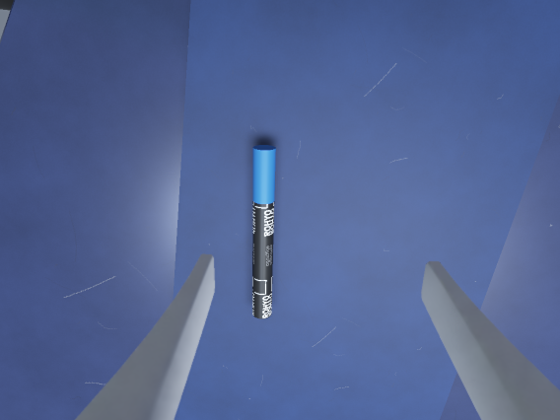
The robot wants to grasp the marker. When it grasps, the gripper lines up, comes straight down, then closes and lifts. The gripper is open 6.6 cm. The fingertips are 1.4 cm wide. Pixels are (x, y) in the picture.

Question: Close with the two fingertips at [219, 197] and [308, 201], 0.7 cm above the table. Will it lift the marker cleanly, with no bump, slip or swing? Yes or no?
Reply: Yes
